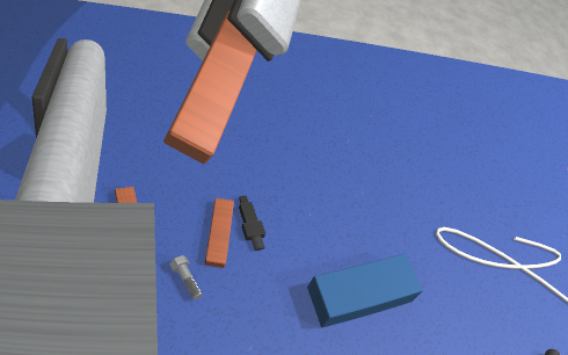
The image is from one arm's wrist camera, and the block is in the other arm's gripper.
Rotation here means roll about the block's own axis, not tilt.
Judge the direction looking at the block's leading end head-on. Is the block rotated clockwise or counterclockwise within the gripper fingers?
counterclockwise
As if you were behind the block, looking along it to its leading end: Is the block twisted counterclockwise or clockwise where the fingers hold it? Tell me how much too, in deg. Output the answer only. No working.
25° clockwise
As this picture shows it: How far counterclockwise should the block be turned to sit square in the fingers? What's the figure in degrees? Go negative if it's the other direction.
-25
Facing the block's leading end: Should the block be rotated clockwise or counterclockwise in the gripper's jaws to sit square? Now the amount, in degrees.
25° clockwise
